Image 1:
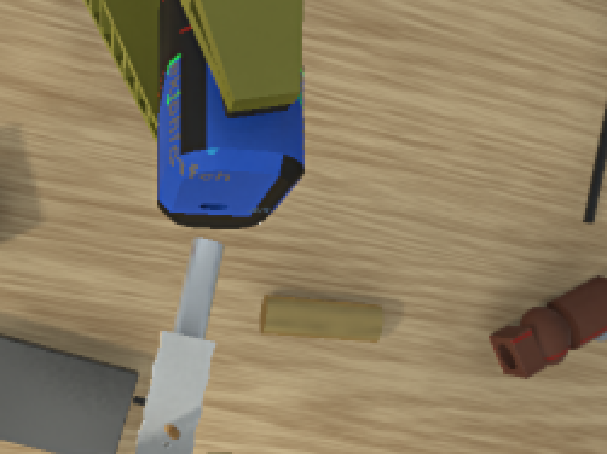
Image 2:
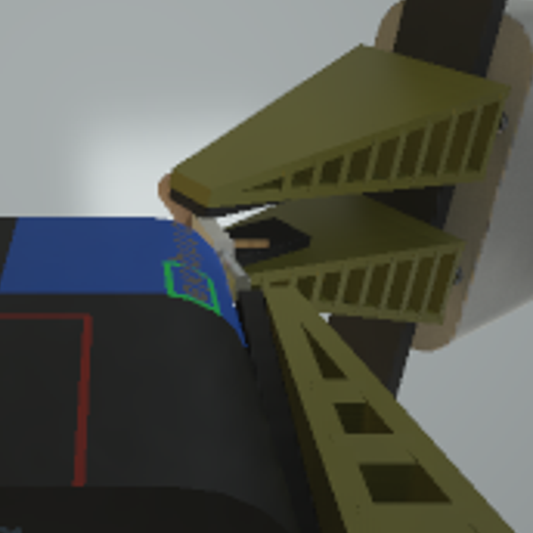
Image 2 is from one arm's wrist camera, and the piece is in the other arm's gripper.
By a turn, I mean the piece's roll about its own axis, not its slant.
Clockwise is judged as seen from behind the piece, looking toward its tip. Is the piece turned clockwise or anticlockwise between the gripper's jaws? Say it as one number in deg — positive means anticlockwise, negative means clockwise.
-6
